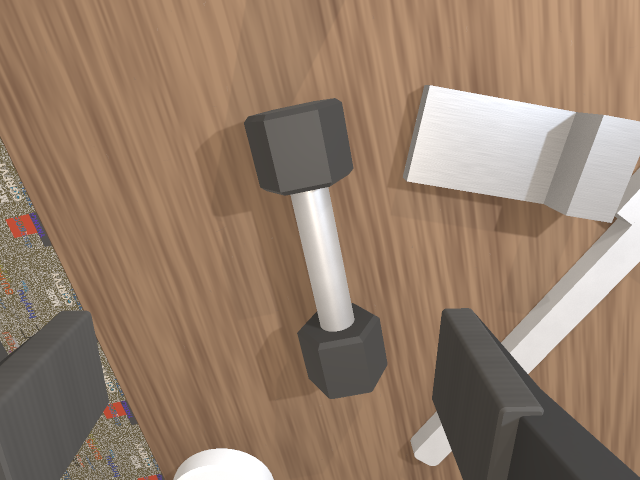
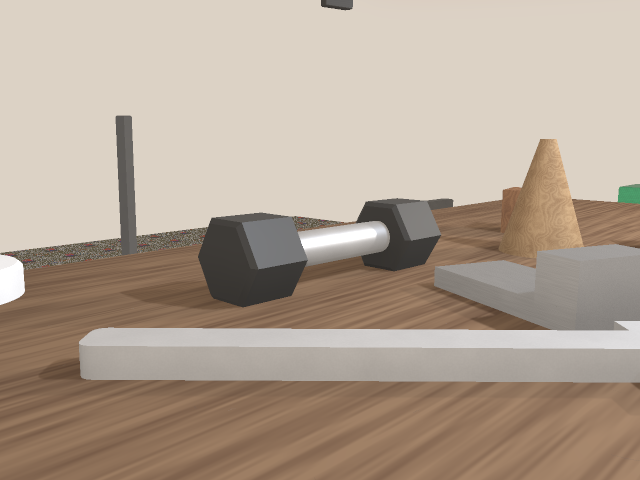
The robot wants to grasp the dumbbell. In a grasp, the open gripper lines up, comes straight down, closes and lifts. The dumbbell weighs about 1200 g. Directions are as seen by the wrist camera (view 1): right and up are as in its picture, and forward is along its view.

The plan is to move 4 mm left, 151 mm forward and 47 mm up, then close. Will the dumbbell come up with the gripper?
No.
